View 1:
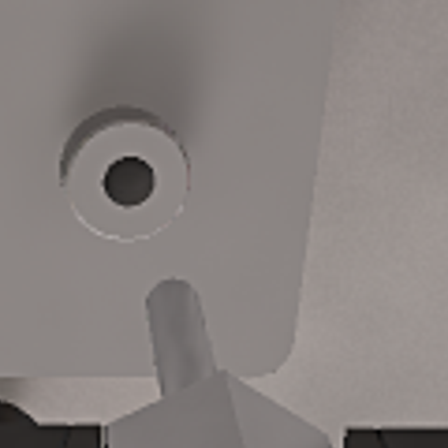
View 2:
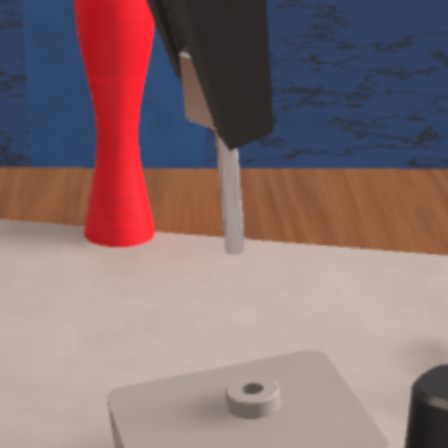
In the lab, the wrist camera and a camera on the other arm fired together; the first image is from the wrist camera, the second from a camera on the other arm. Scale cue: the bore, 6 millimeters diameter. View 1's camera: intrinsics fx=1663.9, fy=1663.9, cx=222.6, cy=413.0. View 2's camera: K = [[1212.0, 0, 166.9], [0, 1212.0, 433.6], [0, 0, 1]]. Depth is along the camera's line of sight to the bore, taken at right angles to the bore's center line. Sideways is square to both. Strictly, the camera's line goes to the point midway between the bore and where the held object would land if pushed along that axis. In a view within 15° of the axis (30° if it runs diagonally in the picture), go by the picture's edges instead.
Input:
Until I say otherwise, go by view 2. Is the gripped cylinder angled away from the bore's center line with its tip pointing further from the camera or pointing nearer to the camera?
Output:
Further

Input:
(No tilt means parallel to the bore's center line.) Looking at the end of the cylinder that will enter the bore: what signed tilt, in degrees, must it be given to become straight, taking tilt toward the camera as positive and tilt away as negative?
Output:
6.7°
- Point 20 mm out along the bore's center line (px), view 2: (247, 322)
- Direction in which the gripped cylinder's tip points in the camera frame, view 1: [-0.10, -0.41, 0.91]
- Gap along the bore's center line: 42.3 mm

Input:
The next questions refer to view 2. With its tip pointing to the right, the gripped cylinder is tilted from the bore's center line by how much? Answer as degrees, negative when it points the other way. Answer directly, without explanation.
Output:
0.0
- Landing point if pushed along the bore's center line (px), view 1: (103, 160)
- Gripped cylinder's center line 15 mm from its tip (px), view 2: (230, 195)
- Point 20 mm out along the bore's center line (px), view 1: (160, 243)

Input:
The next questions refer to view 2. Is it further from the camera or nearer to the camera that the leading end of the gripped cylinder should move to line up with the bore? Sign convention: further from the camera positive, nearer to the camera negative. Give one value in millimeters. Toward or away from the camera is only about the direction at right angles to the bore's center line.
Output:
3.6

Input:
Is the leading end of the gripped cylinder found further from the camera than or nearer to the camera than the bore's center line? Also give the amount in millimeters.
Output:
Nearer, 3.6 mm
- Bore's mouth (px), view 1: (129, 181)
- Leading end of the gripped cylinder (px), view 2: (235, 249)
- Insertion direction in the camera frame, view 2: [0.10, 0.84, 0.53]
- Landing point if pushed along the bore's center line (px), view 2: (246, 396)
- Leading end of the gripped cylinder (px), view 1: (172, 304)
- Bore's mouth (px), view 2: (252, 388)
